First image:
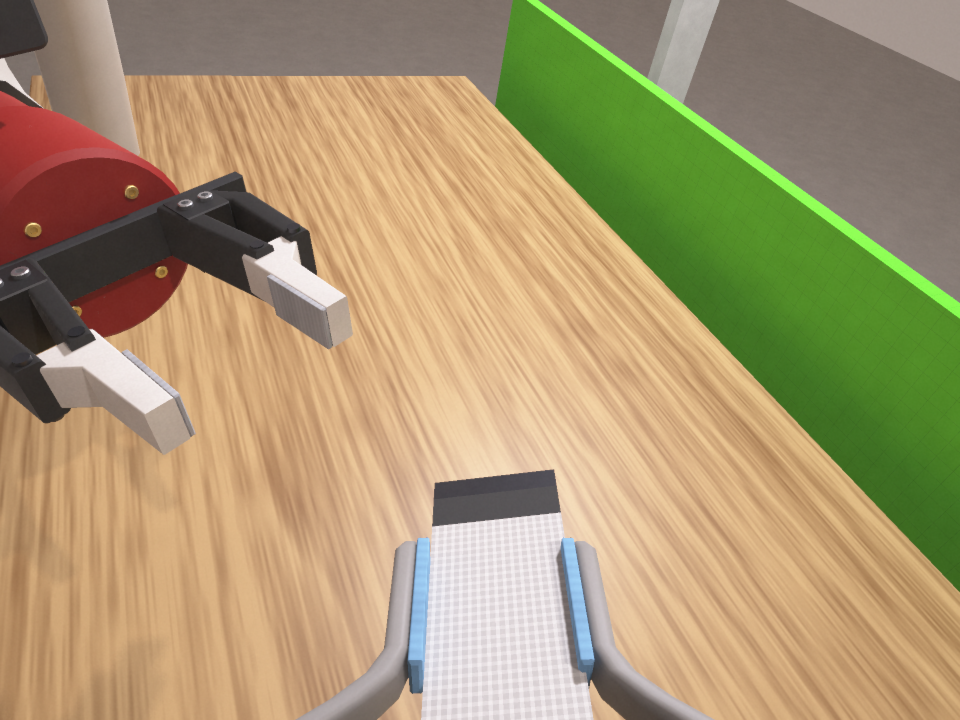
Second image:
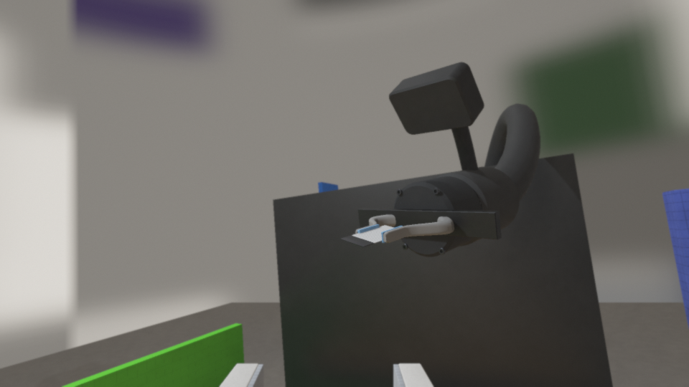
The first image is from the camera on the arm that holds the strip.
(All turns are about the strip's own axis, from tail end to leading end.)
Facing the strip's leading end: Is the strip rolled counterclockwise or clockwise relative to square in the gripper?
Clockwise
